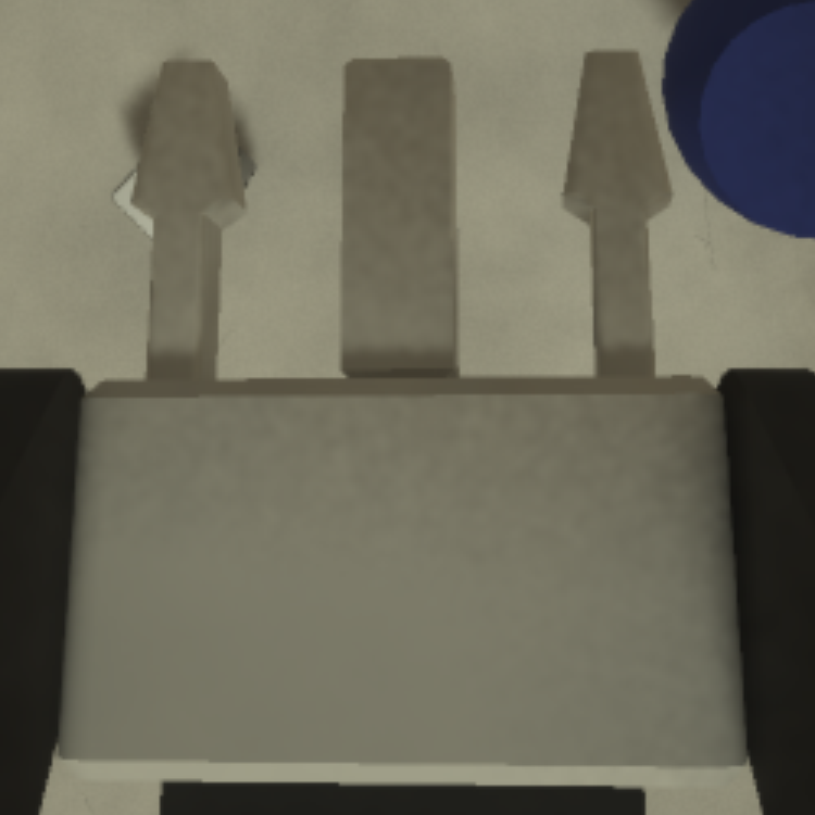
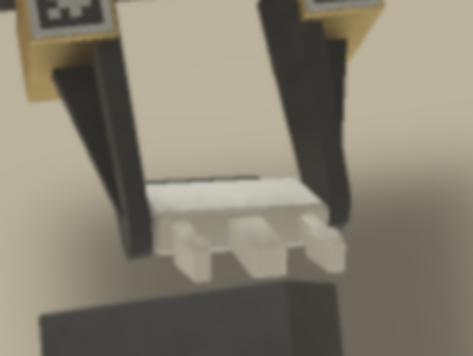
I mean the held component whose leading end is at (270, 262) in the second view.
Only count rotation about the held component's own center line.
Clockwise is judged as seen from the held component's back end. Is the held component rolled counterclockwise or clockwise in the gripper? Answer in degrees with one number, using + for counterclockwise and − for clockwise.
+5
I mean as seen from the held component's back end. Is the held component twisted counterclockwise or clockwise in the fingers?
Counterclockwise
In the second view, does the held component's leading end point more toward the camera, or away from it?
Toward
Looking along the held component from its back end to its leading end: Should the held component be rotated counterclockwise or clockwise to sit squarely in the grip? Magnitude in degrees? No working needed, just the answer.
5° clockwise
